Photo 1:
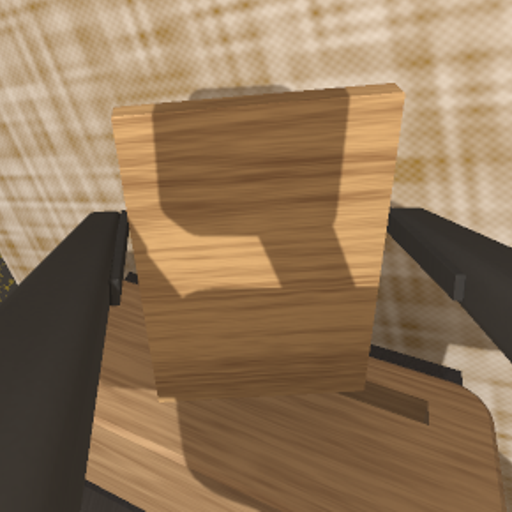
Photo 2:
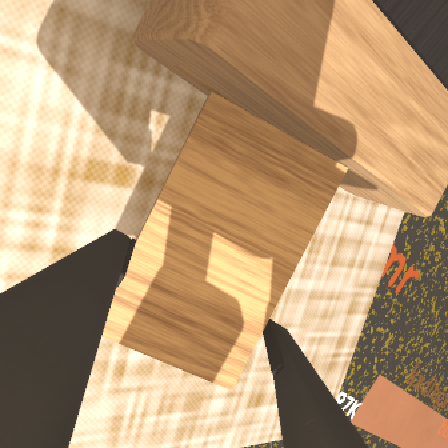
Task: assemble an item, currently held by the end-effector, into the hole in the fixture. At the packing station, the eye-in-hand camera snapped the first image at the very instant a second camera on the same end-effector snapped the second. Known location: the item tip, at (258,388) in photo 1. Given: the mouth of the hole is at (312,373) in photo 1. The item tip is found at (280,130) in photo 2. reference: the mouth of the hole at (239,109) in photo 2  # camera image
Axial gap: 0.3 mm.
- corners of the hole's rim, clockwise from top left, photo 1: (218,331), (428,401), (429,425), (211,349)
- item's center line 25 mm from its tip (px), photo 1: (257,324)
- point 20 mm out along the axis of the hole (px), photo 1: (315,323)
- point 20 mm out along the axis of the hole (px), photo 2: (212,164)
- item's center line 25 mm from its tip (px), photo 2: (245,199)
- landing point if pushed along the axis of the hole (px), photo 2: (280,130)
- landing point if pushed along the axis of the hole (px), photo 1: (258,389)
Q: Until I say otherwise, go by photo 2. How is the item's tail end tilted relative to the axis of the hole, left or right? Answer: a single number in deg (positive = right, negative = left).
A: 0
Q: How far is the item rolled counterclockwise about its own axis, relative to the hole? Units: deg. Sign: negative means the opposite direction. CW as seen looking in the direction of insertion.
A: 24
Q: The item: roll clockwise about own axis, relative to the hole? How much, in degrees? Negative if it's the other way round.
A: -24
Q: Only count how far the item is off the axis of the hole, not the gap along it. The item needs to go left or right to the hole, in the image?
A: Left
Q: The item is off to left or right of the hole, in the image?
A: Right
